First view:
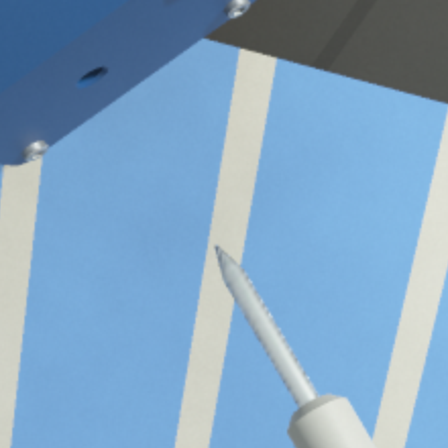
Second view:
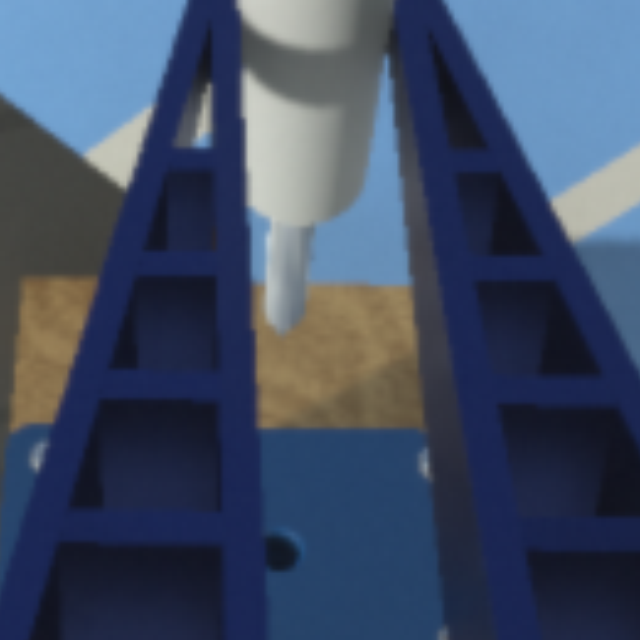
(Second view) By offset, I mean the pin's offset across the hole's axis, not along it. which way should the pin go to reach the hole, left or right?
right
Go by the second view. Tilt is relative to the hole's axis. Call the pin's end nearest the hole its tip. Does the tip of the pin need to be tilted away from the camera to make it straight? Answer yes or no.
no
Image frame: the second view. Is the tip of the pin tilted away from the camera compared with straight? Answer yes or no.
yes
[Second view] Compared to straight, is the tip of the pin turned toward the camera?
No
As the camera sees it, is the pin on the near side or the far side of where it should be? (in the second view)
the far side
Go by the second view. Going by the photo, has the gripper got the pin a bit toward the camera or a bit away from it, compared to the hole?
A bit away from the camera, 2.1 mm.
